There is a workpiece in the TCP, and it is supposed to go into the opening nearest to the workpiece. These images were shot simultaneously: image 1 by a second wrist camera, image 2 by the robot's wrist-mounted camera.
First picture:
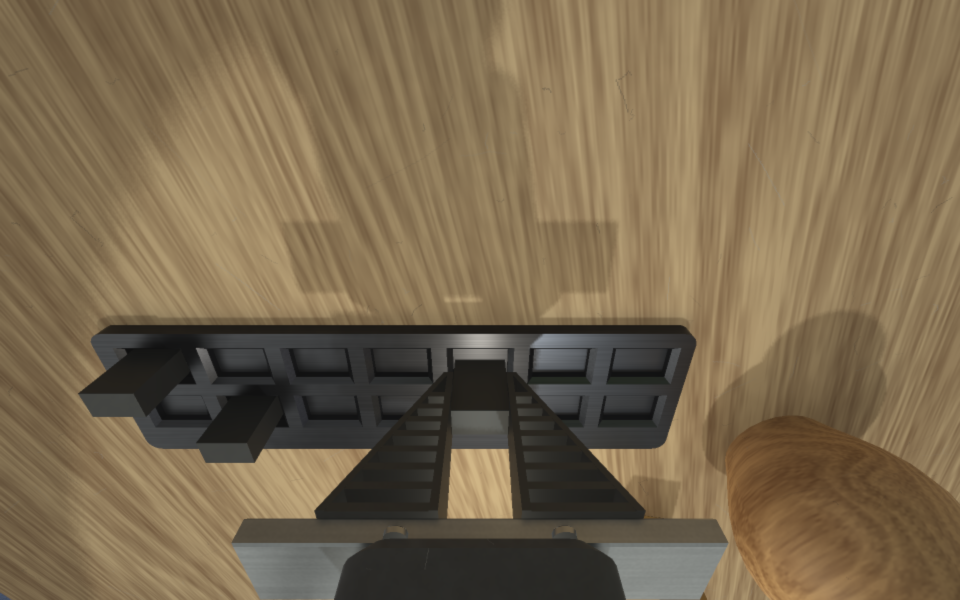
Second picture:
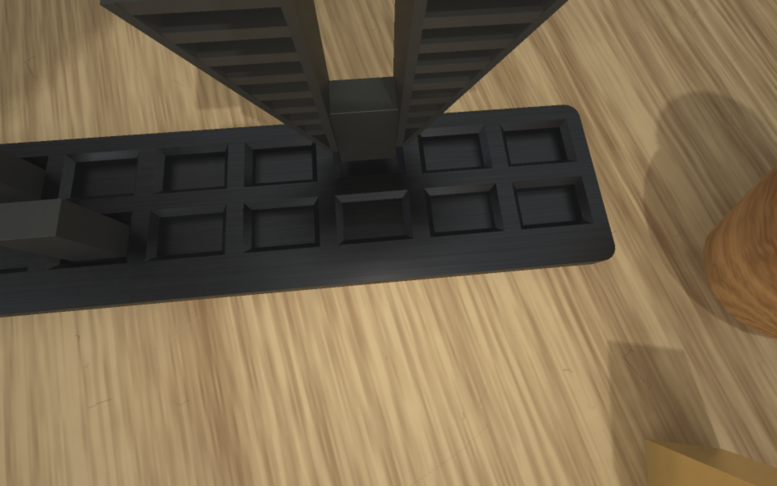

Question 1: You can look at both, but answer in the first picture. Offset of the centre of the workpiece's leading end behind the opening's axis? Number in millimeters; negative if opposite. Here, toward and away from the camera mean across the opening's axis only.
-1.1
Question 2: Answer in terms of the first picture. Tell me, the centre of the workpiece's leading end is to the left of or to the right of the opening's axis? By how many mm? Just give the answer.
left, 0.1 mm
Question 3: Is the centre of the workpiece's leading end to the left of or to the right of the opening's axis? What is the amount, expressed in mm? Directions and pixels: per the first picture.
left, 0.1 mm
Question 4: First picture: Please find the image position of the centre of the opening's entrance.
(480, 366)
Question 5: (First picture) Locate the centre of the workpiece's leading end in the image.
(480, 370)
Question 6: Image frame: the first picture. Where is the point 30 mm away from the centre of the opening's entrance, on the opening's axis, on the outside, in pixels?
(480, 427)
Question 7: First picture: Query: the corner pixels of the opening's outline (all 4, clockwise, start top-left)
(451, 352), (508, 352), (507, 380), (453, 380)
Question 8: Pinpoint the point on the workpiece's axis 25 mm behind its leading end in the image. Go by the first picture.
(479, 422)
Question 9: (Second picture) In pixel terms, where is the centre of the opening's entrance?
(368, 154)
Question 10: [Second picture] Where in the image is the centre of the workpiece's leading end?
(367, 146)
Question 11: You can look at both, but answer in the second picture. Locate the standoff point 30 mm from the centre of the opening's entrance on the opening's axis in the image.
(363, 96)
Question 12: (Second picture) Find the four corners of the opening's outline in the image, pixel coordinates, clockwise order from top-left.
(337, 140), (396, 135), (399, 169), (339, 174)
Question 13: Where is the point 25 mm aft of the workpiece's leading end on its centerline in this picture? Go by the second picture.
(362, 95)
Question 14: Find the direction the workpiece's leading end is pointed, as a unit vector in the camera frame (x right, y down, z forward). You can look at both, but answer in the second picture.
[-0.02, 0.25, 0.97]
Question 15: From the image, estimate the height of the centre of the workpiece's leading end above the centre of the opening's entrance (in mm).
3.8 mm
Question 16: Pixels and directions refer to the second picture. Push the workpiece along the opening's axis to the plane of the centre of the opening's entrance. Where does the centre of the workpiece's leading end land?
(367, 152)
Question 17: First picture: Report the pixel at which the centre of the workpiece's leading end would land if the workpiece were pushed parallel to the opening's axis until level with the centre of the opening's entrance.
(480, 364)
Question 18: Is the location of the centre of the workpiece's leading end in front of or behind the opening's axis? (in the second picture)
behind
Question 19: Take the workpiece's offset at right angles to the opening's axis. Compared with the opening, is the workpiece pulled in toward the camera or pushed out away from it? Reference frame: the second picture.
Pushed out
